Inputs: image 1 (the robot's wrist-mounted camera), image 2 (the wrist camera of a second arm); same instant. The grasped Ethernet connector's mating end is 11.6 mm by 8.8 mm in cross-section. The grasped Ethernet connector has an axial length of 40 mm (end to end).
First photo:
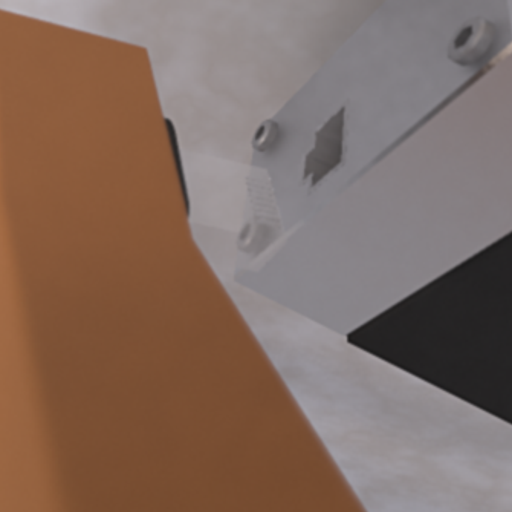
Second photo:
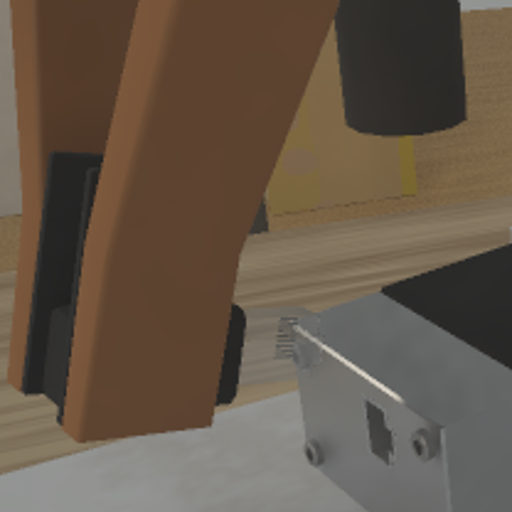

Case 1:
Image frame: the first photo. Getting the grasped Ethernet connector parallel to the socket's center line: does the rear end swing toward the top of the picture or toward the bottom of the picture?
Up
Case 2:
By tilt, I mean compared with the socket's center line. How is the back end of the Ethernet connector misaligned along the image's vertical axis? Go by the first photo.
Tilted down
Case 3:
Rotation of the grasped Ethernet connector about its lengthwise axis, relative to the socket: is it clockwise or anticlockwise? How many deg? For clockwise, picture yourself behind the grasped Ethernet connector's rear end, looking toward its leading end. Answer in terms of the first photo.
4° anticlockwise
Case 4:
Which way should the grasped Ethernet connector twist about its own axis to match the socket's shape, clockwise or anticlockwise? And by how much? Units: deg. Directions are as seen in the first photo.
4° clockwise
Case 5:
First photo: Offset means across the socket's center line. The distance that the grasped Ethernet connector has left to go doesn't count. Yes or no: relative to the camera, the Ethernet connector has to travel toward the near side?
No
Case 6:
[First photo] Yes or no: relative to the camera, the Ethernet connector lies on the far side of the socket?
No
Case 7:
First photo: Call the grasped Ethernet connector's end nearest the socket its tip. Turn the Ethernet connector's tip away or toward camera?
toward
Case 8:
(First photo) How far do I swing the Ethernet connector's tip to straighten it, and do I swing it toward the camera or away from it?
13°, toward the camera
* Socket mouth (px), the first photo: (328, 146)
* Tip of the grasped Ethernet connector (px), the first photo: (263, 220)
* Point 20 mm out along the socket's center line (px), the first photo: (209, 85)
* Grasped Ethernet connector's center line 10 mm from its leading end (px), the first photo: (194, 204)
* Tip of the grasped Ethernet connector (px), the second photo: (307, 342)
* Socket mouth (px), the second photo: (377, 432)
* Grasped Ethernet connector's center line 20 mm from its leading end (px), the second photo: (194, 349)
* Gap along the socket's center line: 10.1 mm
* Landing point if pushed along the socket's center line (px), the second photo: (358, 323)
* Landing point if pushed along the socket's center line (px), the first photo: (332, 254)
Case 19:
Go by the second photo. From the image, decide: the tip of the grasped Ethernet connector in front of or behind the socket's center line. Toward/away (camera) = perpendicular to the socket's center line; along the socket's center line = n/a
In front
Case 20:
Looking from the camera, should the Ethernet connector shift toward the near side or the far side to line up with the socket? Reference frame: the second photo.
Far side
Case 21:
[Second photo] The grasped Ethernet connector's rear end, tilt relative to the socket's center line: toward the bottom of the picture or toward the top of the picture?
Up
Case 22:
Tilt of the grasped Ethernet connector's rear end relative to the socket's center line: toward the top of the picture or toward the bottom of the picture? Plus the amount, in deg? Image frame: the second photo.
14° up
